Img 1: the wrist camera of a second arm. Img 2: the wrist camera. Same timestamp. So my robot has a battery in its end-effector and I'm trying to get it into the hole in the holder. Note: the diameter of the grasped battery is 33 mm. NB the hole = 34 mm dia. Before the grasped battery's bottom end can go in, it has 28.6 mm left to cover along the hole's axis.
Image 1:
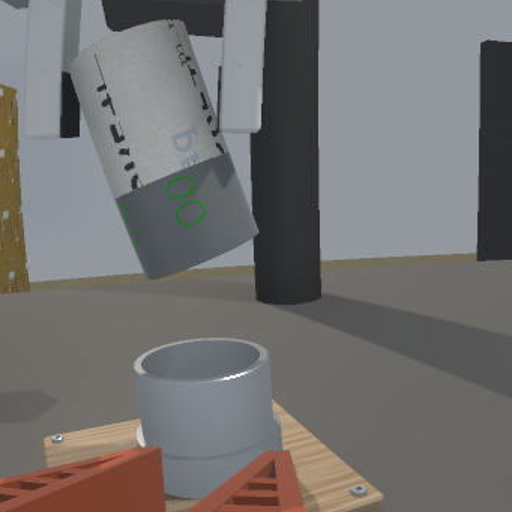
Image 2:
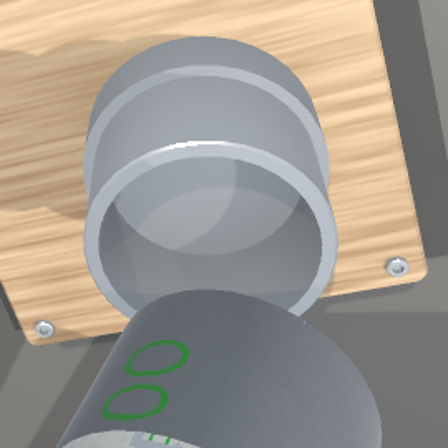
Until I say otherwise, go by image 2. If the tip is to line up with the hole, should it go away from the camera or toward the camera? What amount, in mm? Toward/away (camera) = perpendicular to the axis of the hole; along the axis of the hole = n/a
0.5 mm toward
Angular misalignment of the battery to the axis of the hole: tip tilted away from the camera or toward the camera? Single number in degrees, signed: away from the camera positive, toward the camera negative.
4
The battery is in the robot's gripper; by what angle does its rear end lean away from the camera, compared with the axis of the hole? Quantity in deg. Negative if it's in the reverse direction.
-4
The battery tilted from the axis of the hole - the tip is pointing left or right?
Right
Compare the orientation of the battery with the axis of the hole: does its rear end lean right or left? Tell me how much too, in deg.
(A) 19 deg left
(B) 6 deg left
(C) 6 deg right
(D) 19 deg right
A
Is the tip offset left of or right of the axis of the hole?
Right
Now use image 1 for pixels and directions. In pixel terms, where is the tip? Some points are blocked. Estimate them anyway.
(202, 255)
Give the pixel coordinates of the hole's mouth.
(200, 357)
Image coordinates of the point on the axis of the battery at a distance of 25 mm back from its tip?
(169, 169)
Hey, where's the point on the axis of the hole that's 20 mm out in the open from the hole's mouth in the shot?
(194, 287)
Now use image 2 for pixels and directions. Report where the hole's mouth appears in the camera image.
(208, 250)
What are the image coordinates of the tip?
(240, 399)
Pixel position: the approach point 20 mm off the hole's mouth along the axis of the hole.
(214, 345)
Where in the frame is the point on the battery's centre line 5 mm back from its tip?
(230, 429)
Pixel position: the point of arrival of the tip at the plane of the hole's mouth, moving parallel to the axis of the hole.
(227, 252)
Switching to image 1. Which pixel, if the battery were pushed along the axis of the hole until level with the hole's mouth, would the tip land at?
(210, 357)
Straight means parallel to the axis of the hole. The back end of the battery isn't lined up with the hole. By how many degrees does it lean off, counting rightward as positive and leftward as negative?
-19°
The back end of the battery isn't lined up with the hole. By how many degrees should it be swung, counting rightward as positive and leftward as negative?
+19°
